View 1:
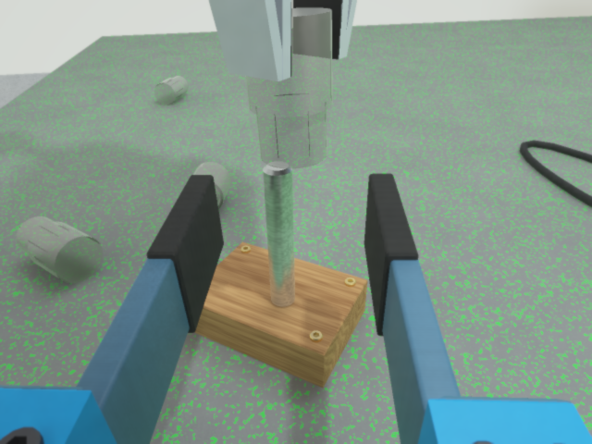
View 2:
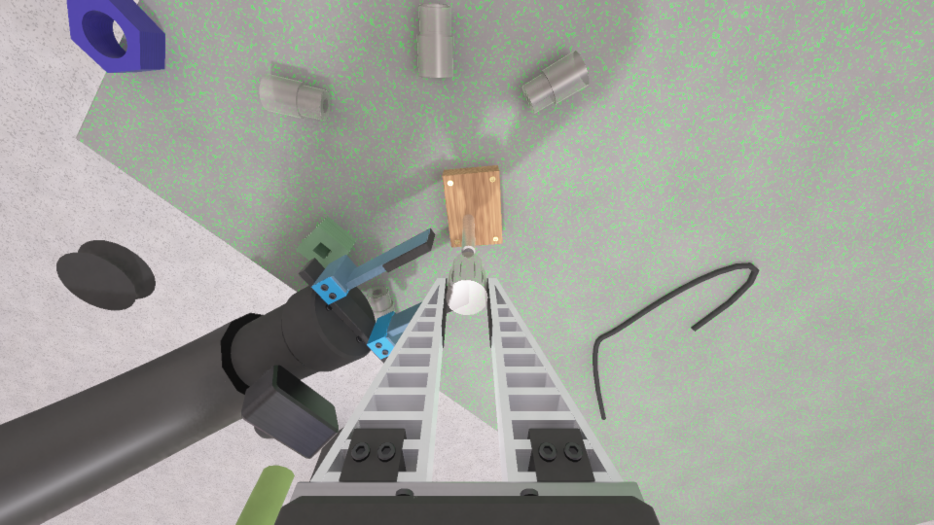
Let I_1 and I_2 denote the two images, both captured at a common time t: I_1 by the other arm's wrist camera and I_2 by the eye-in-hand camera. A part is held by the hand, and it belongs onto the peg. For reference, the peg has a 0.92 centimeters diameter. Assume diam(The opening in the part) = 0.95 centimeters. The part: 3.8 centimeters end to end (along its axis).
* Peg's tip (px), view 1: (277, 165)
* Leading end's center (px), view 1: (293, 155)
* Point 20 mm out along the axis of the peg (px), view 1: (274, 101)
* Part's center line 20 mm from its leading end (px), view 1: (289, 86)
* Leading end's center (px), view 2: (467, 265)
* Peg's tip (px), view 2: (468, 252)
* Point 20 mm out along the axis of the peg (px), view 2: (468, 268)
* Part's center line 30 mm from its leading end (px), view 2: (467, 290)
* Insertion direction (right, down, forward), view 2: [0.01, -0.51, 0.86]
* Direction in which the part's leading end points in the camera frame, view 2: [0.02, -0.47, 0.88]
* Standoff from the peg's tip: 5.0 mm
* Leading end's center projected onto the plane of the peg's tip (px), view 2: (467, 261)
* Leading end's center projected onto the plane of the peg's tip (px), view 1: (294, 170)
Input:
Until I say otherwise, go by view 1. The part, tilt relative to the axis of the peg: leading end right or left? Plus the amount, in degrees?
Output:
Right, 2.2 degrees
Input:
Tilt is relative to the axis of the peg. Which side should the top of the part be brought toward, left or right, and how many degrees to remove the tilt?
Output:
Right, 2.2°
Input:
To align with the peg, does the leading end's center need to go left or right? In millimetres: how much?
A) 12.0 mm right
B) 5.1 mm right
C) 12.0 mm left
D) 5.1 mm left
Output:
D
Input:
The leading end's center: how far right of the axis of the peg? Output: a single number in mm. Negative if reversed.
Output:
5.1
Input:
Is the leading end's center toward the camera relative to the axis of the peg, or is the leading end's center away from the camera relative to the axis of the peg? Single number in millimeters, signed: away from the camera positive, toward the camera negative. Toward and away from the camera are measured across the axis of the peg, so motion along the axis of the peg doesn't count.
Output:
-4.0
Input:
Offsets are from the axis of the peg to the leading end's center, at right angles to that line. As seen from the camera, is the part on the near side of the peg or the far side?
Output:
near
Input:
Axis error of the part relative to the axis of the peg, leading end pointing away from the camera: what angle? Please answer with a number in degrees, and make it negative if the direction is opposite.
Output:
-0.8
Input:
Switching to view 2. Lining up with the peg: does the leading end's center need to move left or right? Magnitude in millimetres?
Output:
Right, 0.4 mm
